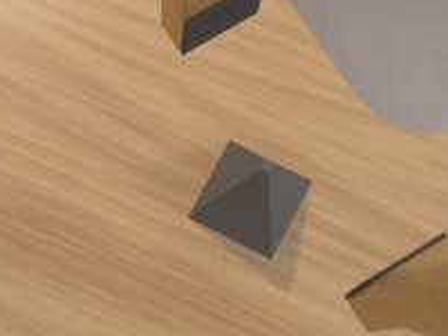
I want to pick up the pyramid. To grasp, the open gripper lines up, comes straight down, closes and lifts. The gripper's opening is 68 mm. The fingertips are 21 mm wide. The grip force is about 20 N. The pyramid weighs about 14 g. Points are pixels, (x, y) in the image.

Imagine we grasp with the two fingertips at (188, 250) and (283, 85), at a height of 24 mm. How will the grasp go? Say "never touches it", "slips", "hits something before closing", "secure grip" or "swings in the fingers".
secure grip
